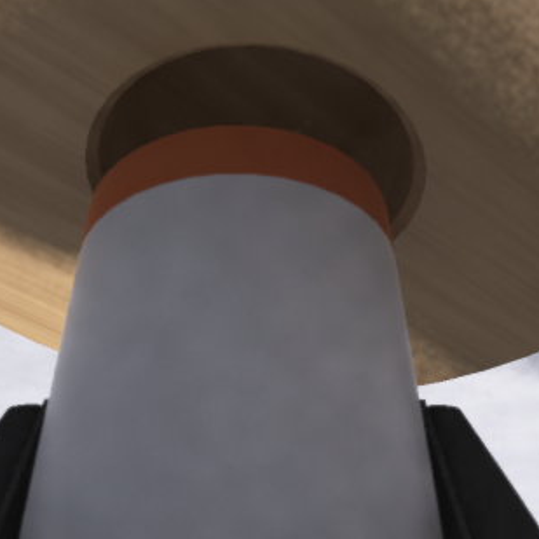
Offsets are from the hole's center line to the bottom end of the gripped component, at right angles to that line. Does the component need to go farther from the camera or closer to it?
Closer to the camera, by 7.3 mm.
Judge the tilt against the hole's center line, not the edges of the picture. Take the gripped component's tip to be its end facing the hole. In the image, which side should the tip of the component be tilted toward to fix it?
Right
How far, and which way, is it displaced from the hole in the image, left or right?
2.3 mm left
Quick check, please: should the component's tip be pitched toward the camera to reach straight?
No
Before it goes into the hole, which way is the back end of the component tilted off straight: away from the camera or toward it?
The back end is tilted 3° away from the camera.
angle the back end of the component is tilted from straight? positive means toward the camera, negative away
-3°
